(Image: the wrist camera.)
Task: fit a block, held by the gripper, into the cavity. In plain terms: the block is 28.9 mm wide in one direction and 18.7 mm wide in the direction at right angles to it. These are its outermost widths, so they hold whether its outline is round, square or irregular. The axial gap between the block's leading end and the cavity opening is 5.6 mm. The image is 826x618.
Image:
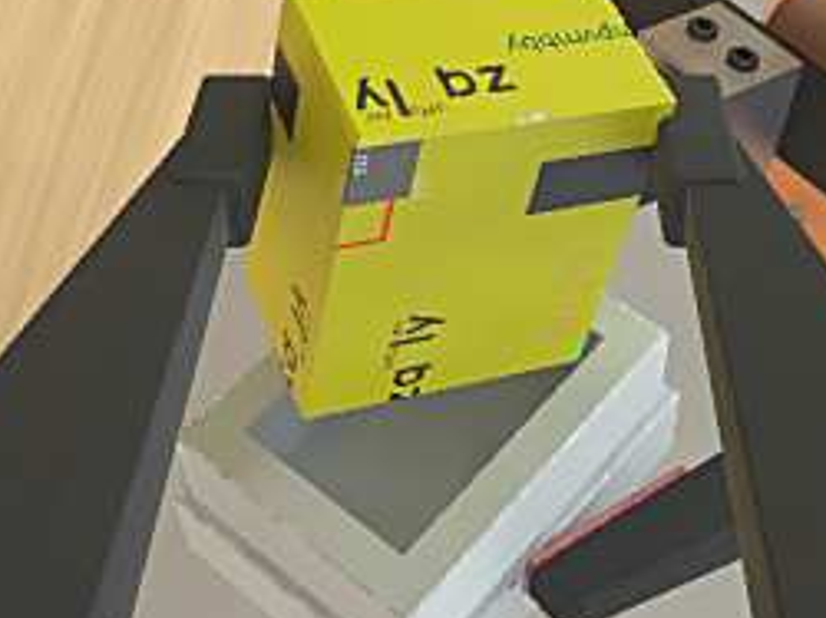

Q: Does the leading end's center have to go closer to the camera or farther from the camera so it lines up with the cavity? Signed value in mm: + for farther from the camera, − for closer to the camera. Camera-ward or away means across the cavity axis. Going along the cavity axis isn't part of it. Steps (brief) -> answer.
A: Leading end at [410, 318], cavity at [427, 383]
Gap along the axis ≈ 5.6 mm
Pushed straight in, it lands at [413, 348]
Its miss has a component of 35.3 px farther from the camera
Scale that way ≈ 8.33 px/mm
Offset = 35.3 / 8.33 = 4.2 mm
=> -4.2
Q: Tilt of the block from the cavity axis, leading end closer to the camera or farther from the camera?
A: closer
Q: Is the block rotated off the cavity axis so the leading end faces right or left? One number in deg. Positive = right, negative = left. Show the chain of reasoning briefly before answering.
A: Leading end at [410, 318]
30 mm back along its center line: [467, 99]
If it were straight, that would be at [393, 119]
The difference has a component of 75.5 px right
At about 11.62 px/mm, that's 75.5 / 11.62 = 6.5 mm
Its back end leans asin(6.5 / 30) = 13° that way, so its leading end points left
=> -13
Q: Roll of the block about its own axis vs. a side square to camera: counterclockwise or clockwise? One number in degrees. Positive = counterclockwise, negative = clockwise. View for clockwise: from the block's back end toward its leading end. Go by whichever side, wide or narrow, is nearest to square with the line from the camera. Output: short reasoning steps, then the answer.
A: Across its leading end, its midline runs from [277, 344] to [535, 293]
Square to the camera, that would run from [275, 283] to [545, 352]
So it's rolled about 32° counterclockwise
=> 32
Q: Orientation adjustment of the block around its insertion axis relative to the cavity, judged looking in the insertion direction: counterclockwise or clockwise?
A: counterclockwise
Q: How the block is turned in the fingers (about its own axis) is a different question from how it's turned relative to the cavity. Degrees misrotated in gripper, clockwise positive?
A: -23°
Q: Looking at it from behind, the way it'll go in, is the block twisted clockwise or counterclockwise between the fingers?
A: counterclockwise
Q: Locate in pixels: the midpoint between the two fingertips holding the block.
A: [461, 107]
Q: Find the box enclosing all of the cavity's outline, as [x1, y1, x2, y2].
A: [242, 234, 604, 556]
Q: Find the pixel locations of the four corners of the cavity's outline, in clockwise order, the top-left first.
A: [242, 430], [448, 234], [604, 337], [402, 556]
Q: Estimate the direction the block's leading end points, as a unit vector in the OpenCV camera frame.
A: [-0.20, 0.70, 0.69]
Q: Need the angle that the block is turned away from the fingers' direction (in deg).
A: 76°
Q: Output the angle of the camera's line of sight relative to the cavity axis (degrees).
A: 32°
